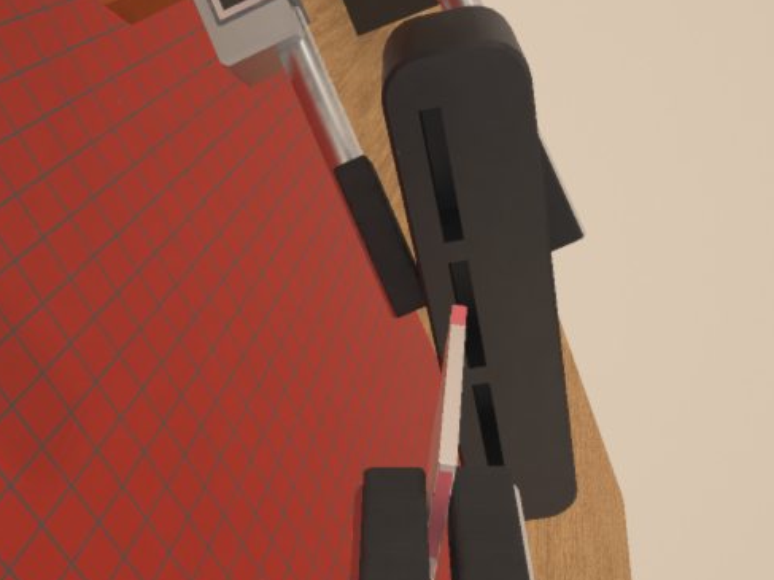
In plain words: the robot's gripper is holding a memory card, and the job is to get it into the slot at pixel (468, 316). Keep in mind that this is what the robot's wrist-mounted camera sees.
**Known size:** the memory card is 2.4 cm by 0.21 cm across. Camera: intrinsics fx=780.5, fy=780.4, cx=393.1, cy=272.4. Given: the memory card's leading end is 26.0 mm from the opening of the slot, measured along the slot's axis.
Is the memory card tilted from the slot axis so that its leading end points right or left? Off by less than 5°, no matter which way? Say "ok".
right
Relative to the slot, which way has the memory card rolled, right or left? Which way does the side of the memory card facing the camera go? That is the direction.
right
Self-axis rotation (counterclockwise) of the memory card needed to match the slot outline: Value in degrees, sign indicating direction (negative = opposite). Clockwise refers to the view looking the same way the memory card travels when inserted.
17
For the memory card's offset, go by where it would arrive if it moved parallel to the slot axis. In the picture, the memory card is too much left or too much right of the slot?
Too much left
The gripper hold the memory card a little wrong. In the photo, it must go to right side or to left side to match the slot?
Right side
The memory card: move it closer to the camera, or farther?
Farther
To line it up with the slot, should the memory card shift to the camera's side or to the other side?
the other side
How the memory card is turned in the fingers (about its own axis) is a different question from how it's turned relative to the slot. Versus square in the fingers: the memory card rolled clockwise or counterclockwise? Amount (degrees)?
clockwise, 6°
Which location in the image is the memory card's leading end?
(448, 366)
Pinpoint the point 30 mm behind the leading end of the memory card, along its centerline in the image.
(436, 518)
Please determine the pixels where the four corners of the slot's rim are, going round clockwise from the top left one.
(447, 263), (467, 259), (486, 366), (468, 369)
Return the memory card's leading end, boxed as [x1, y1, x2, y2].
[433, 303, 466, 422]
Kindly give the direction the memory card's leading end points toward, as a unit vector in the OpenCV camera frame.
[0.11, -0.54, 0.84]
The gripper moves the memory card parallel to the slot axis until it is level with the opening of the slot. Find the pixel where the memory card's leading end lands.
(440, 276)
